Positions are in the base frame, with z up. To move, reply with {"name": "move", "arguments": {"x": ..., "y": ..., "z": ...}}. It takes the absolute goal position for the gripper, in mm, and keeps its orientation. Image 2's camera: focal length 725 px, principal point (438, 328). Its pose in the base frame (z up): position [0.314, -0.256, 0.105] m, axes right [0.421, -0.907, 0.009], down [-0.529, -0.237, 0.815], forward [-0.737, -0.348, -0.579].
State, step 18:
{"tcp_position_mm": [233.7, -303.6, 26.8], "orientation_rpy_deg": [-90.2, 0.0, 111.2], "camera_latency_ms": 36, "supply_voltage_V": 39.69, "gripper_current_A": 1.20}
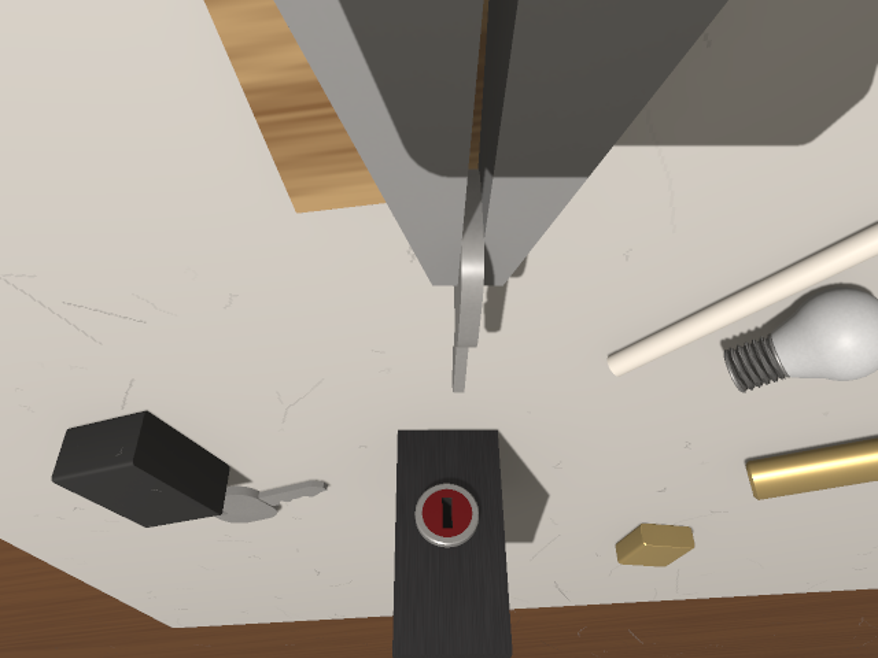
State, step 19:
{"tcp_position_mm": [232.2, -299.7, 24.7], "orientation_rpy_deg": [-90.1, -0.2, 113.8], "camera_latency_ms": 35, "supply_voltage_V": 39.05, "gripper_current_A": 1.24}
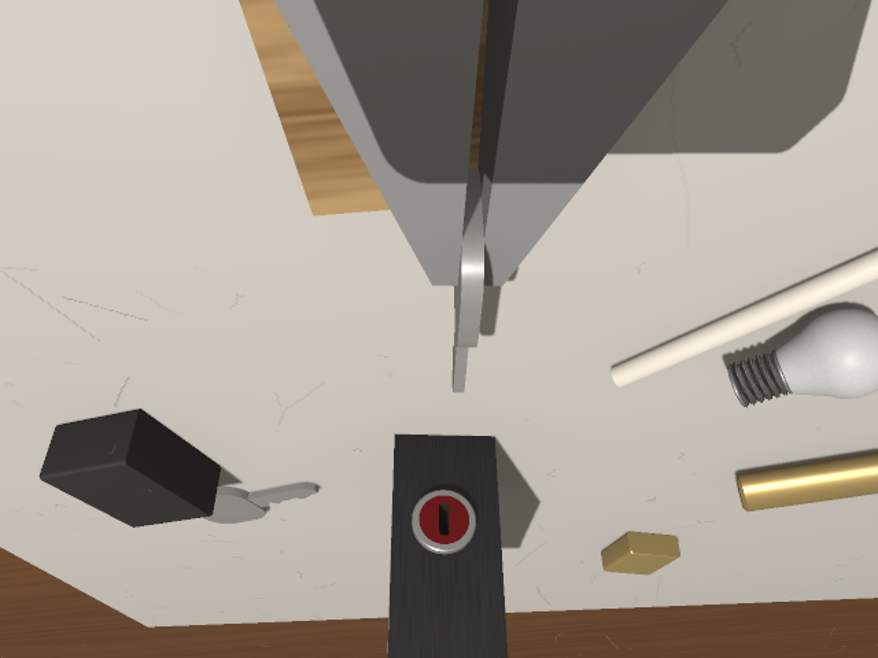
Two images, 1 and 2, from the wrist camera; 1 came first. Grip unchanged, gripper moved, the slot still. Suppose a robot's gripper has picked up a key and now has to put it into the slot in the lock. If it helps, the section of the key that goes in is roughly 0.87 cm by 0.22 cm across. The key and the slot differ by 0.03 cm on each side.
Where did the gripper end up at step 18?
[233.7, -303.6, 26.8]
